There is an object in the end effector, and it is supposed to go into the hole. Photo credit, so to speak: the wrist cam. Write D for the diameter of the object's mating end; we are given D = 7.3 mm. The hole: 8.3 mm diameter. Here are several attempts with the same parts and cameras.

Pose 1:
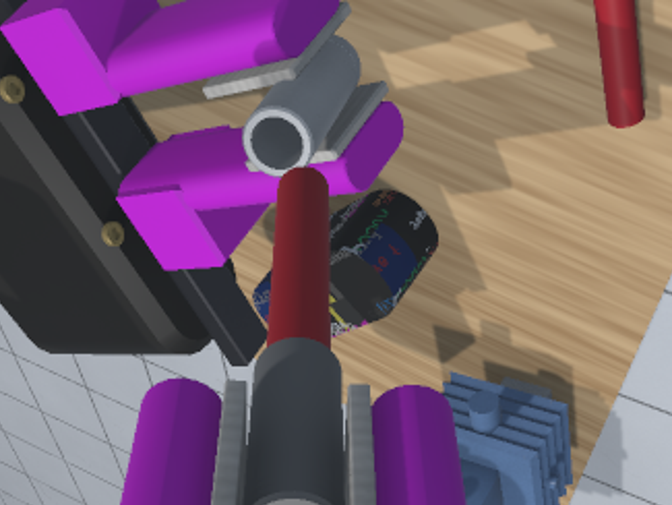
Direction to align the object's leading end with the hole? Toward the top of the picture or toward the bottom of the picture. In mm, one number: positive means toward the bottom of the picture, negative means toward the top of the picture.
-0.5
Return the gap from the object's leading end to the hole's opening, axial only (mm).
12.9

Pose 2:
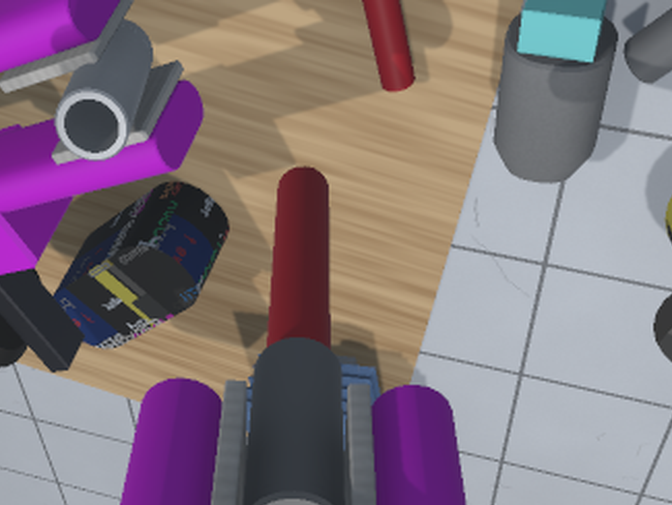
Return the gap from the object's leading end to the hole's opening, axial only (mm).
14.6

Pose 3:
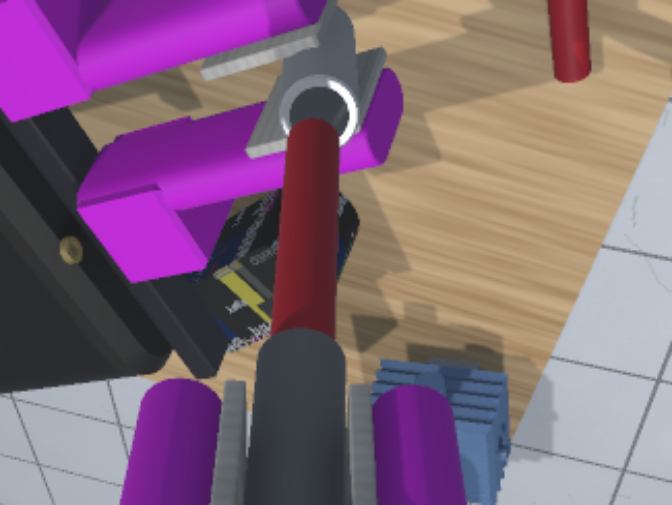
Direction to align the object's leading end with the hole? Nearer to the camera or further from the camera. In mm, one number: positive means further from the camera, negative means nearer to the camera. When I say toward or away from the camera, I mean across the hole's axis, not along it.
-2.2
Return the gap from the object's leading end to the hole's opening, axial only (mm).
3.8

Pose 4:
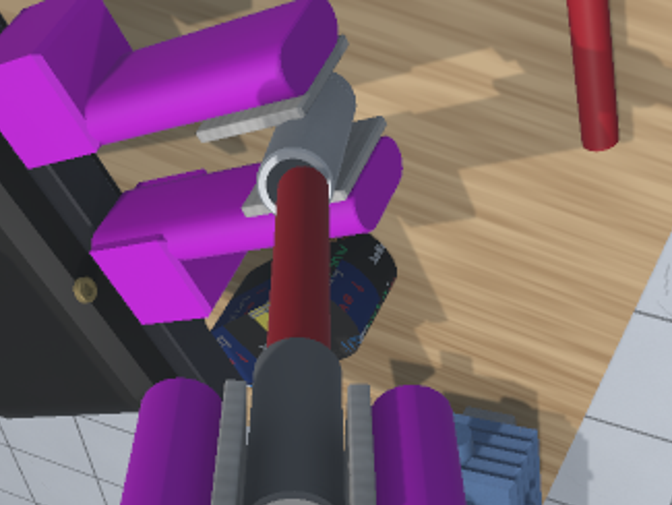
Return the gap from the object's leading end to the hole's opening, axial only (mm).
0.6

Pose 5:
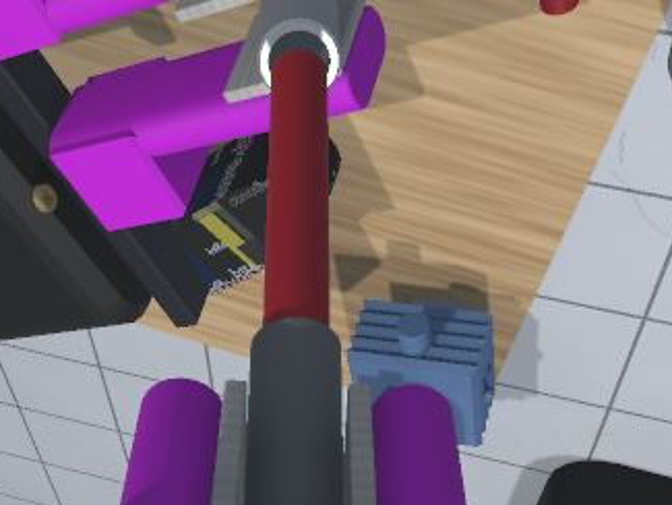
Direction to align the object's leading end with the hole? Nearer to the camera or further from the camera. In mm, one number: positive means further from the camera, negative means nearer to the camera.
0.4
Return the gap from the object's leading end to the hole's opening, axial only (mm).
5.0

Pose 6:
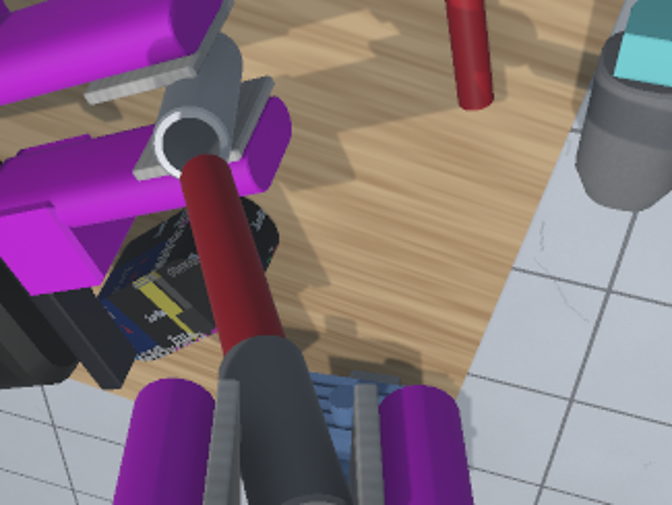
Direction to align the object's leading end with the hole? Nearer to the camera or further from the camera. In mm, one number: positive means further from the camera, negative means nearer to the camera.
-2.0
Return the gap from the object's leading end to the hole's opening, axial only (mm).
4.7

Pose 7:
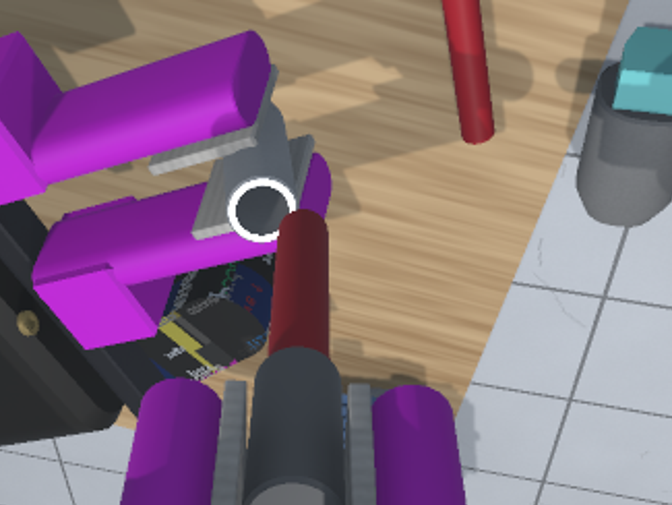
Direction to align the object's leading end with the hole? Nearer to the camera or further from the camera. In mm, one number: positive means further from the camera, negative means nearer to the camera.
1.4
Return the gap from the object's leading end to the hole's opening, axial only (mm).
11.7

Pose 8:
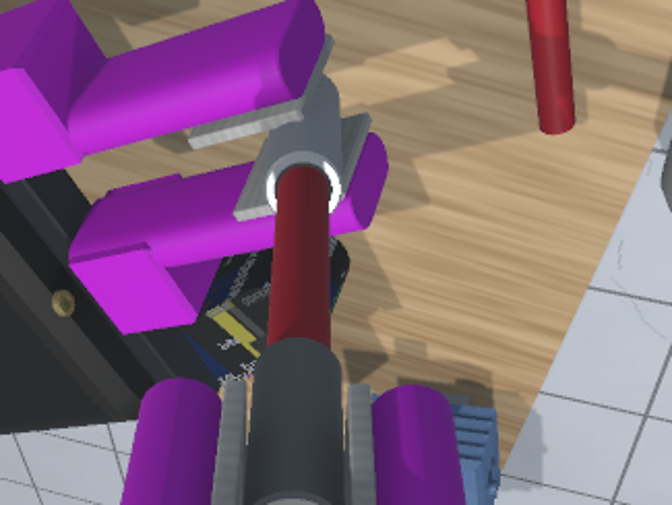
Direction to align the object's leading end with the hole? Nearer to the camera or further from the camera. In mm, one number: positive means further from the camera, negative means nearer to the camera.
0.0
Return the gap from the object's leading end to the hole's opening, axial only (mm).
0.1
